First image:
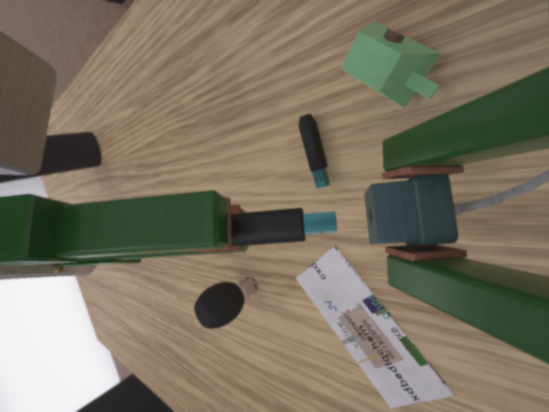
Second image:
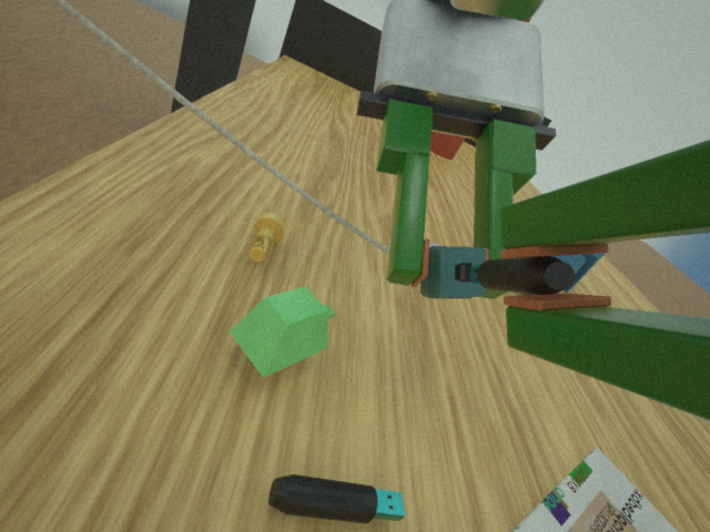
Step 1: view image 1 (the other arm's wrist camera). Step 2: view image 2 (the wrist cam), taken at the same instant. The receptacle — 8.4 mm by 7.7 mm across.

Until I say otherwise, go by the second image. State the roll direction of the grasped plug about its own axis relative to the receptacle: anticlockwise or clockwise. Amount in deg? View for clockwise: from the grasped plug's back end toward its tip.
anticlockwise, 3°

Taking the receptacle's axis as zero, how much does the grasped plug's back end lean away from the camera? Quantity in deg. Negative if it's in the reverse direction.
0

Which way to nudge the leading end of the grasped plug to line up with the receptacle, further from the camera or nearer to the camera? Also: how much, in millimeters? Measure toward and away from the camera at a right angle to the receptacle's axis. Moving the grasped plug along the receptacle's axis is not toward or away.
nearer, 1.1 mm

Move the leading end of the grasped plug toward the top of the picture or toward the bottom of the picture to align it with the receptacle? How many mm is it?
up, 0.7 mm

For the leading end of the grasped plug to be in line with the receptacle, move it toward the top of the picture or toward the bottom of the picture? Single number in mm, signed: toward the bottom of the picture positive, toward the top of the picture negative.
-0.7
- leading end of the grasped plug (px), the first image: (336, 221)
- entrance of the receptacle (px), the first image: (370, 216)
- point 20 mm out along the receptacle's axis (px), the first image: (315, 220)
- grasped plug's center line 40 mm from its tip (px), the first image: (233, 229)
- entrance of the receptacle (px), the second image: (463, 272)
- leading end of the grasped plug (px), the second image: (478, 274)
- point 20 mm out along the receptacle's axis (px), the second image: (485, 272)
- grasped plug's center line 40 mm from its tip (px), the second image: (540, 275)
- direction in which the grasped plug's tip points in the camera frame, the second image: [-0.13, 0.01, 0.99]
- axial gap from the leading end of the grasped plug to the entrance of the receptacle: 12.4 mm
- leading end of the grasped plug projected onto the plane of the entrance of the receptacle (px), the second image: (465, 274)
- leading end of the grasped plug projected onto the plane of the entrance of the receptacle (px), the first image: (370, 219)

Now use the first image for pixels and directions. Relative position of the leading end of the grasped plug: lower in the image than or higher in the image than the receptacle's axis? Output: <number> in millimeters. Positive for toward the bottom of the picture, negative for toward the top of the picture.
1.1

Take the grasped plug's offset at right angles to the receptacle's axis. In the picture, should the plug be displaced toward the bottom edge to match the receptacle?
No
